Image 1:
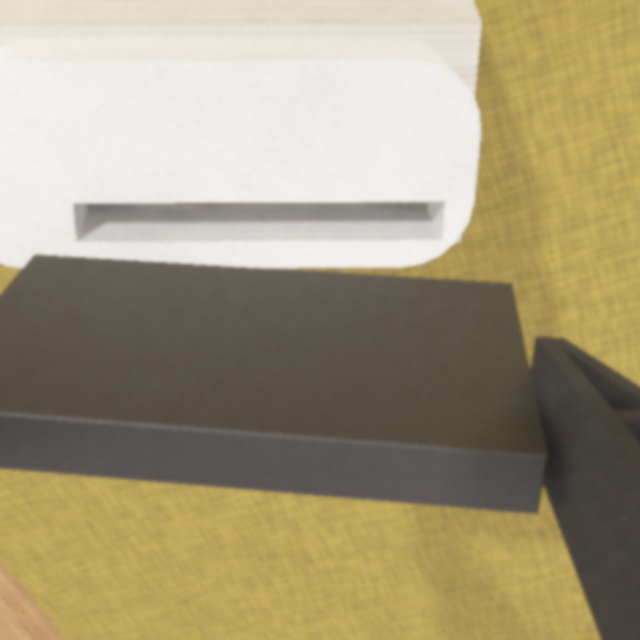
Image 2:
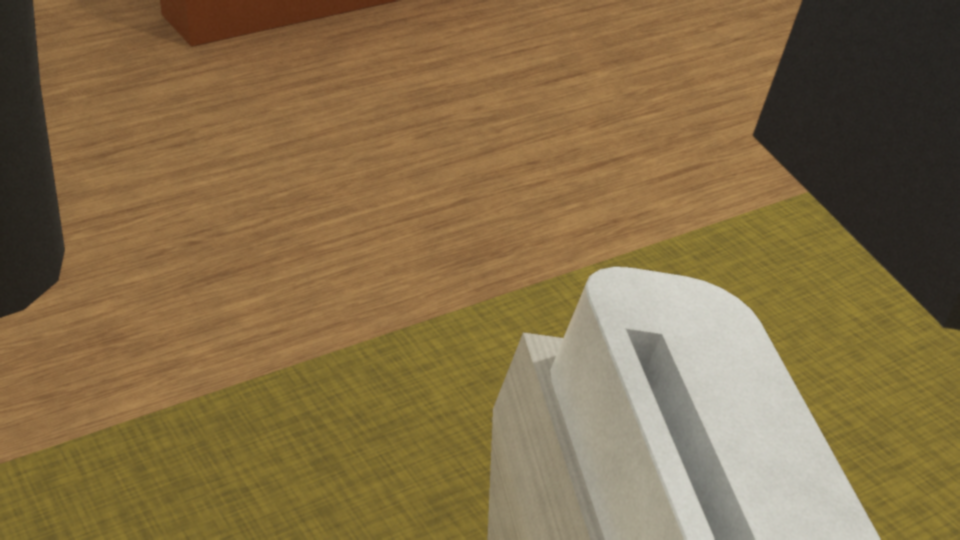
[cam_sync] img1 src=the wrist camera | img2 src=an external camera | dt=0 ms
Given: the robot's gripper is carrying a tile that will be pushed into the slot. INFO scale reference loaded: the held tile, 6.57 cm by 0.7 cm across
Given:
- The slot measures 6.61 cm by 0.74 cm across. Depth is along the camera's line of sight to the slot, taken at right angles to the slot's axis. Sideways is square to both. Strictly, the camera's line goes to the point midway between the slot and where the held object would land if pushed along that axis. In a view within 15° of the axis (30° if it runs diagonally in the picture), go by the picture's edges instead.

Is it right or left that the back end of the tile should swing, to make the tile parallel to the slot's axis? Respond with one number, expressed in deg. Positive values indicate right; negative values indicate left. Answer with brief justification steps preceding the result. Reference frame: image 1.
Leading end at x=266, y=290
30 mm back along its center line: x=236, y=390
If it were straight, that would be at x=273, y=390
The difference has a component of 37.0 px left
At about 8.74 px/mm, that's 37.0 / 8.74 = 4.2 mm
Its back end leans asin(4.2 / 30) = 8° that way, so its leading end points right
Answer: 8

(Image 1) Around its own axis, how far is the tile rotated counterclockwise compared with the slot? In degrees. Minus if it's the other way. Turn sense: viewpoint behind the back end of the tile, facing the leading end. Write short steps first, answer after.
Across its leading end, its midline runs from x=36, y=276 to x=508, y=306
Matched to the slot, that would run from x=36, y=279 to x=509, y=303
So it's rolled about 1° clockwise
Answer: -1

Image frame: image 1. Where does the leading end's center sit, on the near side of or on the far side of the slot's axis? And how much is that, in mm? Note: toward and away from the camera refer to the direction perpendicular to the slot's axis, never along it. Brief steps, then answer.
Image 1: leading end at x=266, y=290, slot at x=259, y=221
Image 2: leading end at x=854, y=222, slot at x=697, y=454
Let g be the gap along the axis, d the offset away from image 1's camera, and s the offset to the right in image 1
s ≈ 0.5 mm
In image 1 it looks 9.5 mm out along the axis: 0.32 g + 0.95 d = 9.5
In image 2 it looks 41.0 mm out along the axis: 0.83 g - 0.35 d - 0.44 s = 41.0
Solving: g = 47.2 mm, d = -5.9 mm
Answer: Near side, 5.9 mm
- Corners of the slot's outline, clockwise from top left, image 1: x=72, y=202, x=445, y=200, x=442, y=240, x=75, y=242
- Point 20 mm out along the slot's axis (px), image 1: x=261, y=261
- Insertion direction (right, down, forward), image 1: [0.00, -0.46, 0.89]
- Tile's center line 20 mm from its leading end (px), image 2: x=906, y=97
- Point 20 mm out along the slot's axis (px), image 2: x=745, y=360
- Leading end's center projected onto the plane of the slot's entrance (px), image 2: x=731, y=458
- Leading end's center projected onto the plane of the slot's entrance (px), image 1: x=259, y=188

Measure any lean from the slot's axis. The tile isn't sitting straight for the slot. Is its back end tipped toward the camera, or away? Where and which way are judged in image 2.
Away

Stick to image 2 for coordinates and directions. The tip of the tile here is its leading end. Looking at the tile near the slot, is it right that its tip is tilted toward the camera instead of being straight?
Yes

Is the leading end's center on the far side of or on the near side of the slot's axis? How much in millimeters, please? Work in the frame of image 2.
Far side, 3.4 mm

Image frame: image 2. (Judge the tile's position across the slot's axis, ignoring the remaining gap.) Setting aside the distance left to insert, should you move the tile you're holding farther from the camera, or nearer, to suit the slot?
Nearer
